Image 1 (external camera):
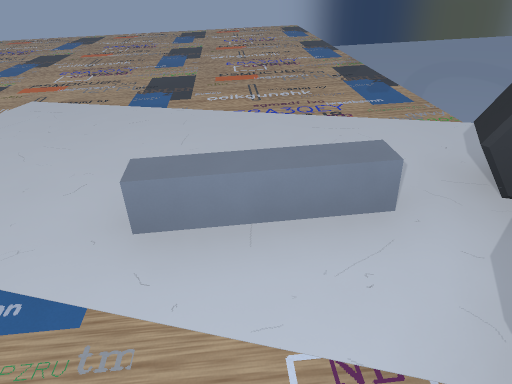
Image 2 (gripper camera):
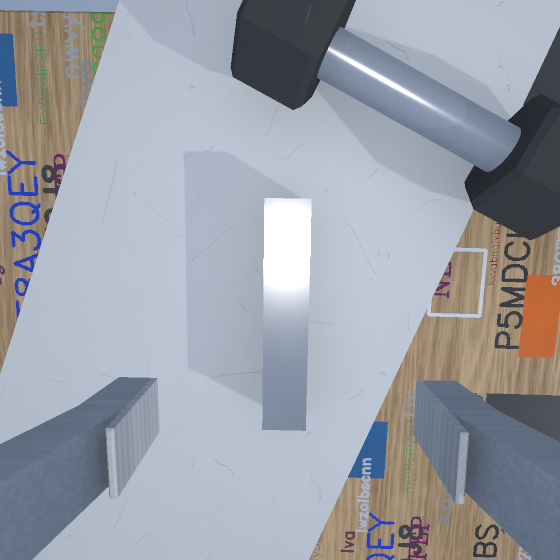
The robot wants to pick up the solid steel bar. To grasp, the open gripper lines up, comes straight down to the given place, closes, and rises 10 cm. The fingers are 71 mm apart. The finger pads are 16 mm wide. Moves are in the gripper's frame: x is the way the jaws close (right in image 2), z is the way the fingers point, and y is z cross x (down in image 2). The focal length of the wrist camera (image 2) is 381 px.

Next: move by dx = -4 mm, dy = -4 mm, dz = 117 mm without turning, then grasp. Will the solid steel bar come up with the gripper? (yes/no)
yes
